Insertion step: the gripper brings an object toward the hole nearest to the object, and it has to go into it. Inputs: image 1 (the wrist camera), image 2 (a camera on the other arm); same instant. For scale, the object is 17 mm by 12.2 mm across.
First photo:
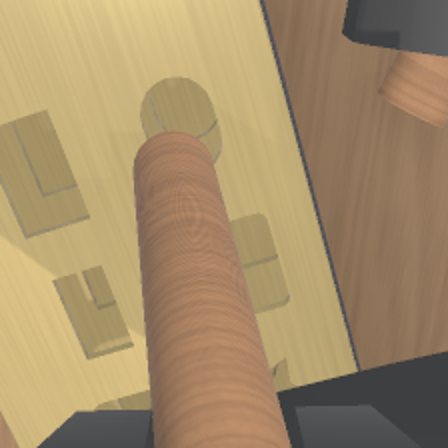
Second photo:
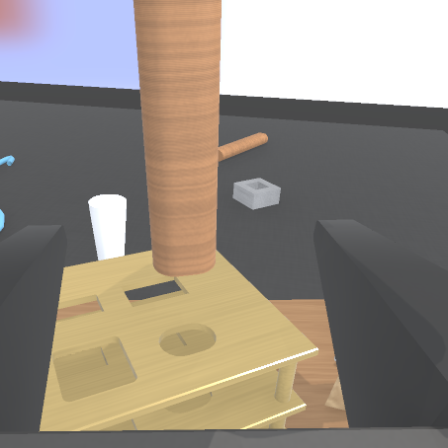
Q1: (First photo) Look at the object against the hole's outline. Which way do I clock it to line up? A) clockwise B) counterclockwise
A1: B
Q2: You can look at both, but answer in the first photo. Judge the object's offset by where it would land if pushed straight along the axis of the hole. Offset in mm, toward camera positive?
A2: -2 mm
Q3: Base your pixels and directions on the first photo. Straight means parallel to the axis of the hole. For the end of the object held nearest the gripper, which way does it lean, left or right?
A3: right
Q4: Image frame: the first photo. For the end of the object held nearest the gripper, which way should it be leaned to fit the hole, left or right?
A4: left
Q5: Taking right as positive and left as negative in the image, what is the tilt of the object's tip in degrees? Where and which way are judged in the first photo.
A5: -5°
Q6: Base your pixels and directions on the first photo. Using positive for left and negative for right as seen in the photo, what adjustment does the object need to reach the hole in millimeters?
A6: -1 mm
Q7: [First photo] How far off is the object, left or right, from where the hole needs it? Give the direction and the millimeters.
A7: 1 mm left
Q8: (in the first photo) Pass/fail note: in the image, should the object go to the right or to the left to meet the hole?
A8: To the right
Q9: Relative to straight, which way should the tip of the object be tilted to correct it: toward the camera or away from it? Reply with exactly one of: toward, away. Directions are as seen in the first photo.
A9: away
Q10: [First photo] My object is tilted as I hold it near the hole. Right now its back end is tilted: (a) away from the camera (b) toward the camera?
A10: a
